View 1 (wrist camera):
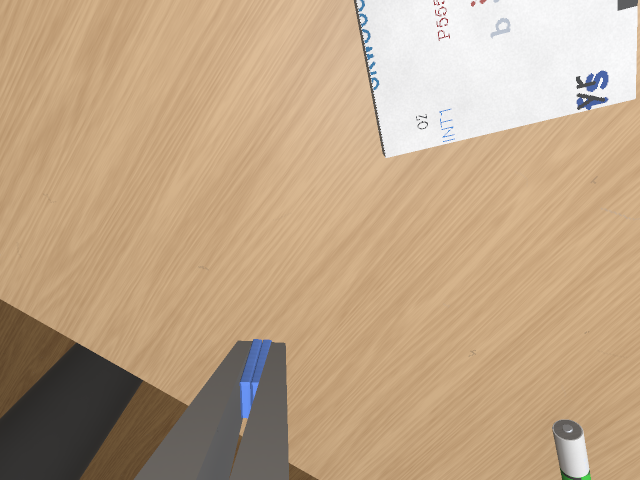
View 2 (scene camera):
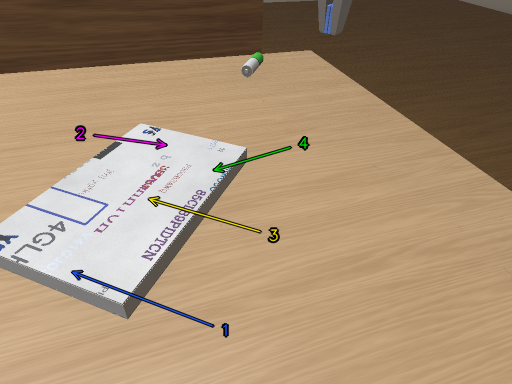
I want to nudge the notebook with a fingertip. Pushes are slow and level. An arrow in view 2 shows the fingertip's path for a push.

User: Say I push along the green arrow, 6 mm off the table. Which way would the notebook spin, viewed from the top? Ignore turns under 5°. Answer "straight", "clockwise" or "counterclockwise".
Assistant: counterclockwise
